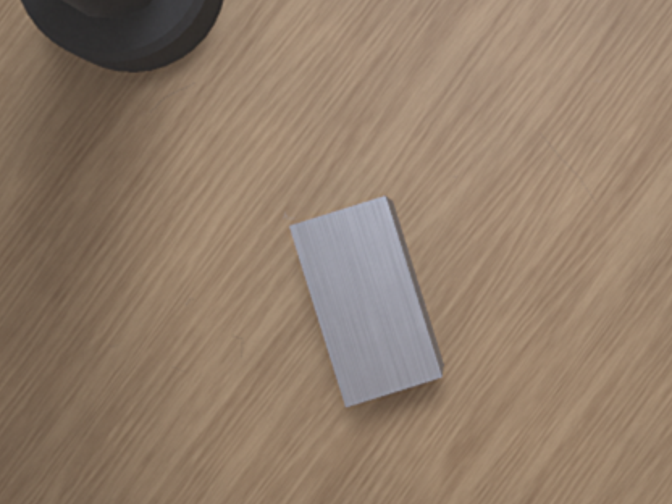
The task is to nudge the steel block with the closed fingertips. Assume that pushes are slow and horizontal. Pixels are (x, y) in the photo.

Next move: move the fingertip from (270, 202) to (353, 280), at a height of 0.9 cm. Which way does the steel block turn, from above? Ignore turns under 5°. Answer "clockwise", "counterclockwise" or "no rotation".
no rotation
